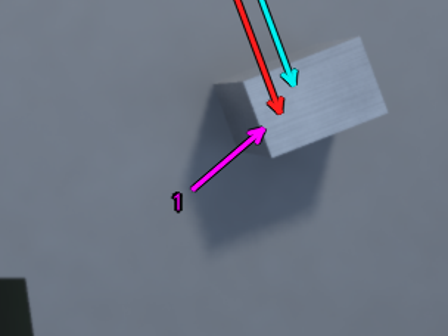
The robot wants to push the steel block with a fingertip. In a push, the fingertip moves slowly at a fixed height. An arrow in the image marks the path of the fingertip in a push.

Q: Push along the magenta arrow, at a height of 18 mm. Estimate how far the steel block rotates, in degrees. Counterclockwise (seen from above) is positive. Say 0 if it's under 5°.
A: 0
